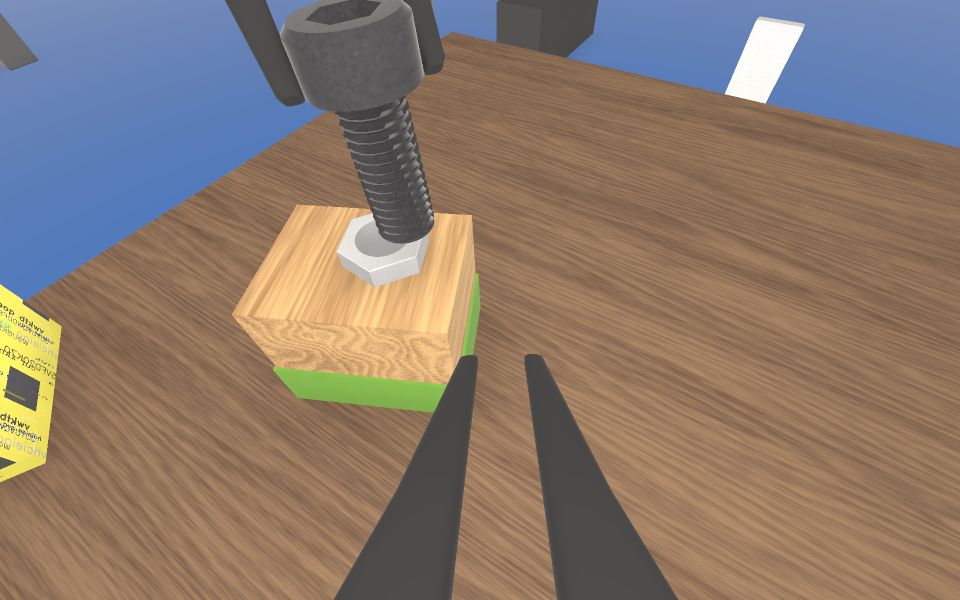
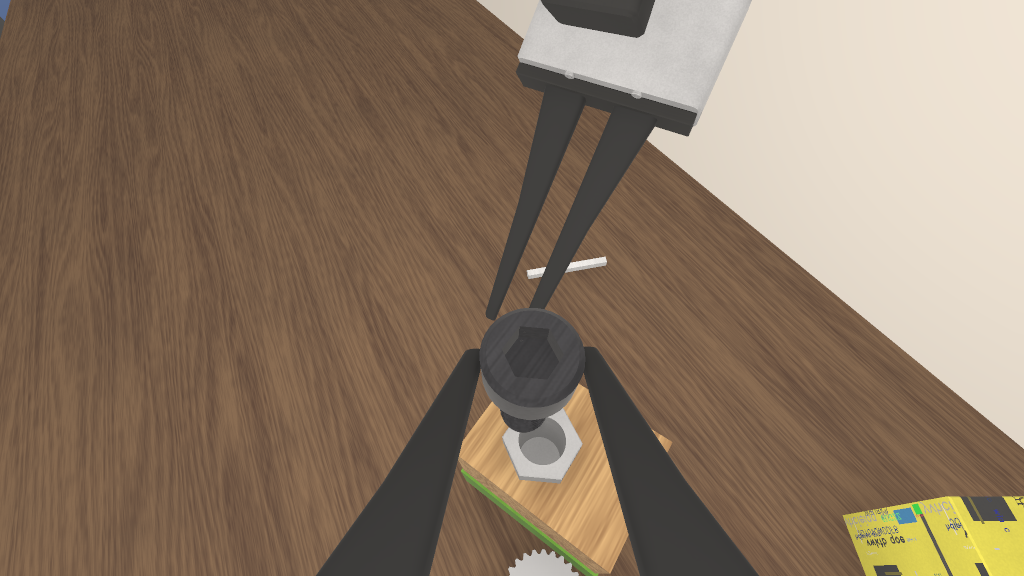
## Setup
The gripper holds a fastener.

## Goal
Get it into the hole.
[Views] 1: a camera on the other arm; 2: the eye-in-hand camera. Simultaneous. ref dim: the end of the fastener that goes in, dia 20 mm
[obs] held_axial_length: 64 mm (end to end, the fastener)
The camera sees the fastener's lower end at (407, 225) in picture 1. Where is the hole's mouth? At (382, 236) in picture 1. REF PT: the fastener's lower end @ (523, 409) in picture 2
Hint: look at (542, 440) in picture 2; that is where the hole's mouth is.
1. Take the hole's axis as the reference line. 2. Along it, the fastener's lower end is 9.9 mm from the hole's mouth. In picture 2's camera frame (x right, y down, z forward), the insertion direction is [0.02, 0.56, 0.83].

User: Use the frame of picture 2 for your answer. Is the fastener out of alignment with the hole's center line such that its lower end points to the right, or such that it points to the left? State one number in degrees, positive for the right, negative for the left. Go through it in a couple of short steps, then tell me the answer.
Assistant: Lower end at (523, 409)
50 mm back along its center line: (530, 368)
If it were straight, that would be at (524, 359)
The difference has a component of 6.9 px to the right
At about 3.13 px/mm, that's 6.9 / 3.13 = 2.2 mm
Its top leans asin(2.2 / 50) = 3° that way, so its lower end points to the left
Answer: -3
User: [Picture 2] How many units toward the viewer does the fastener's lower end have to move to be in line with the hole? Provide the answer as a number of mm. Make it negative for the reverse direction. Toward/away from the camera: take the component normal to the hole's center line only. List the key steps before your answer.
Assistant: Picture 2: lower end at (523, 409), hole at (542, 440)
Picture 1: lower end at (407, 225), hole at (382, 236)
Let g be the gap along the axis, d the offset away from picture 2's camera, and s the offset to the right in picture 2
s ≈ -8.9 mm
In picture 2 it looks 10.4 mm out along the axis: 0.25 g + 0.96 d + 0.09 s = 10.4
In picture 1 it looks 1.5 mm out along the axis: 0.74 g - 0.67 d - 0.03 s = 1.5
Solving: g = 9.9 mm, d = 9.1 mm
Answer: 9.1
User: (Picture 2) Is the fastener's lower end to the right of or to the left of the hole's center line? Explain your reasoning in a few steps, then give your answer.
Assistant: Lower end at (523, 409), hole at (542, 440)
Gap along the axis ≈ 9.9 mm
Pushed straight in, it lands at (523, 416)
Its miss has a component of 20.6 px to the left
Scale that way ≈ 2.32 px/mm
Offset = 20.6 / 2.32 = 8.9 mm
Answer: left
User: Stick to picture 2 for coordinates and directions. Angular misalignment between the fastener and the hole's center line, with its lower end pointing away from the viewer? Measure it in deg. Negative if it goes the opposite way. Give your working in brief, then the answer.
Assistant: If it were straight, the fastener would be seen about 18° from end-on
It's seen about 15° from end-on
Its top leans 18 - 15 = 3° toward the viewer, so its lower end points away from the viewer
Answer: 3
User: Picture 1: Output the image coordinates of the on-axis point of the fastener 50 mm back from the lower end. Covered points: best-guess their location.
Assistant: (362, 75)
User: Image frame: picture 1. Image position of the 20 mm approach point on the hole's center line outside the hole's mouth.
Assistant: (369, 193)
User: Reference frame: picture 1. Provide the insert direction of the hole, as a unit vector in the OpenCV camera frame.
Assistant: [0.03, 0.62, 0.79]
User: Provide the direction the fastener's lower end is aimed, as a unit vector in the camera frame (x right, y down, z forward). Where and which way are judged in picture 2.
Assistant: [-0.02, 0.51, 0.86]
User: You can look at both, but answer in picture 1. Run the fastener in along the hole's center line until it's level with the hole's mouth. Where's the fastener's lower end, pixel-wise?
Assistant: (411, 246)
